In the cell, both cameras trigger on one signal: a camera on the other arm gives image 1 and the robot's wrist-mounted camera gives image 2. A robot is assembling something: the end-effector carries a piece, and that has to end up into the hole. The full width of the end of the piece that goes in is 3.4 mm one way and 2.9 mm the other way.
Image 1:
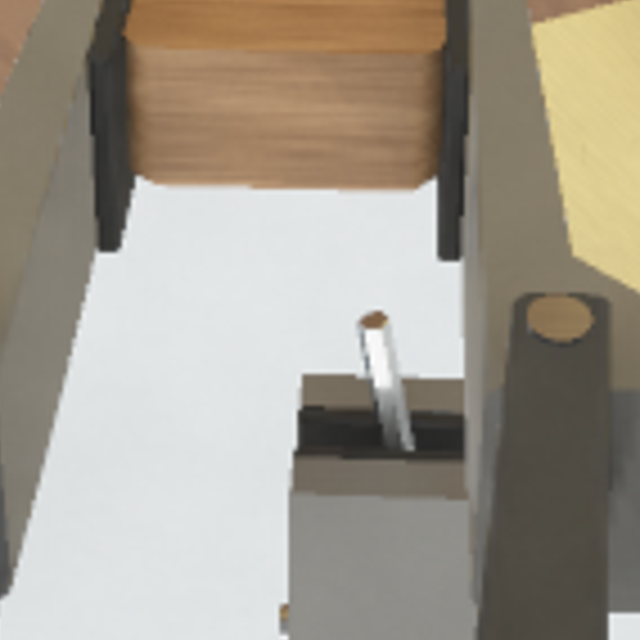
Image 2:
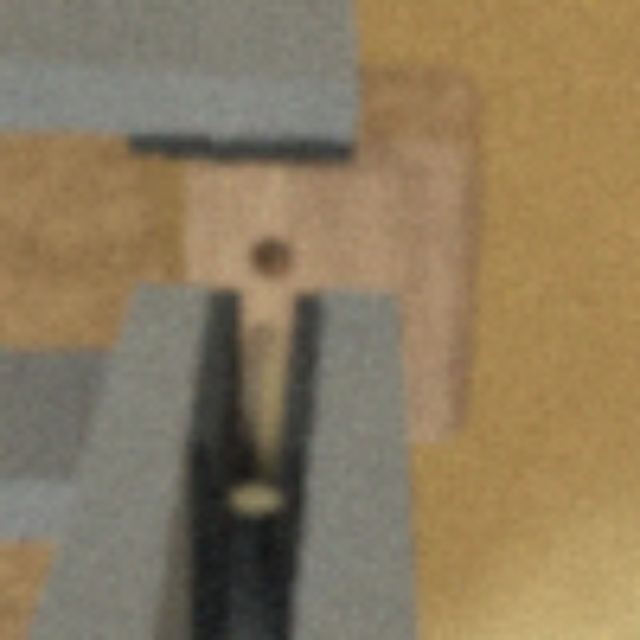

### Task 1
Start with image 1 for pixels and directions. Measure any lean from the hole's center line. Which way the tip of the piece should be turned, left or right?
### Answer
It should be turned to the right.
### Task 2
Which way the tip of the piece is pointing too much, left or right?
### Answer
It points too much to the left.
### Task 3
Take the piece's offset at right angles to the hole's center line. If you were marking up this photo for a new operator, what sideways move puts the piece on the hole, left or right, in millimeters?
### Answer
Left, 5 mm
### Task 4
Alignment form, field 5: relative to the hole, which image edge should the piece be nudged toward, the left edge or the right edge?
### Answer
Left edge
